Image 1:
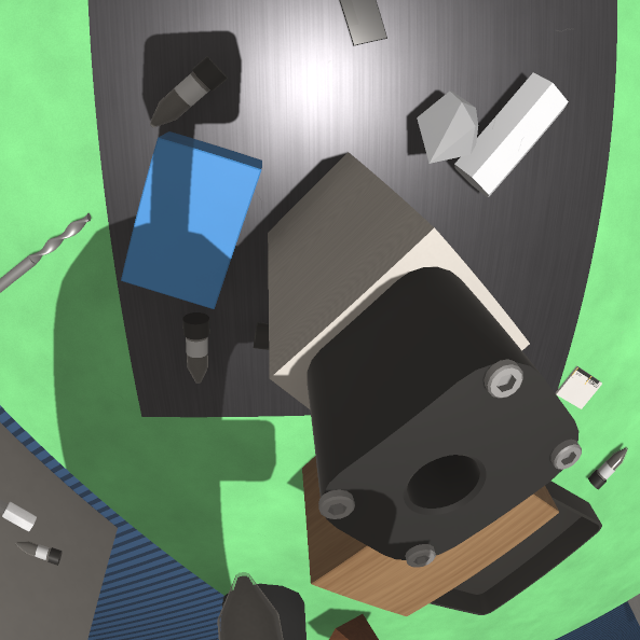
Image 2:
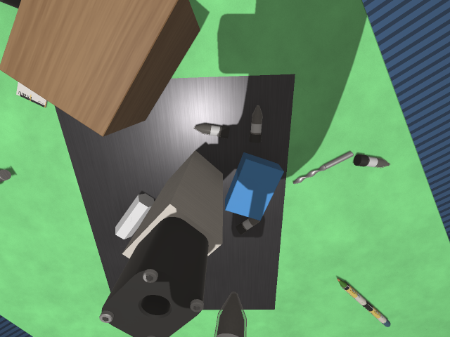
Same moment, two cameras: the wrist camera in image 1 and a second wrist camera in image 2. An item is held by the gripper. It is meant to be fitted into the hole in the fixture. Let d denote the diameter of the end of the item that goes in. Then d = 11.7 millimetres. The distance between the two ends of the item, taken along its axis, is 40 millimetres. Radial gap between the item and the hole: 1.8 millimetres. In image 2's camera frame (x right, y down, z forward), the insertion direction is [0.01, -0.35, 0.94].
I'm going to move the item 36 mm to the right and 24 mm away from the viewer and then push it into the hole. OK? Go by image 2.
Not yet. That move goes the wrong way. Swing the item's tail end 7.5° to the right, pivoting on its tip. Shift the item 36 mm to the left and 24 mm away from the viewer. Then slide it straight in.
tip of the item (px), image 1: x=242, y=576
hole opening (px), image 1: x=445, y=486
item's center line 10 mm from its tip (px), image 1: x=248, y=617
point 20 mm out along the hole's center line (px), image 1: x=474, y=568
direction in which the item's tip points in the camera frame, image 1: [-0.12, -0.45, 0.89]
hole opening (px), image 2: x=155, y=307
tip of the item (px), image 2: x=234, y=293
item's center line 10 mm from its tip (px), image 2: x=232, y=316
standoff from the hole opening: 7 mm
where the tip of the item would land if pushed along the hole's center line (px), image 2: x=233, y=280
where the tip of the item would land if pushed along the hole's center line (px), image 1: x=243, y=550
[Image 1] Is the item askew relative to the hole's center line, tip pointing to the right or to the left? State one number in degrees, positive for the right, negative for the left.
-7.5
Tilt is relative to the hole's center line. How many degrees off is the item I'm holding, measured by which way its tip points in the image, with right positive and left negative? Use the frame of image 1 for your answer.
-7.5°
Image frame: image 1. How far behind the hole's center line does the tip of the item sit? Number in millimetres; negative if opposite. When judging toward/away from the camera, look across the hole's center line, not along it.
10
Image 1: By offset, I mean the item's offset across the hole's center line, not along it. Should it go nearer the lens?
Yes
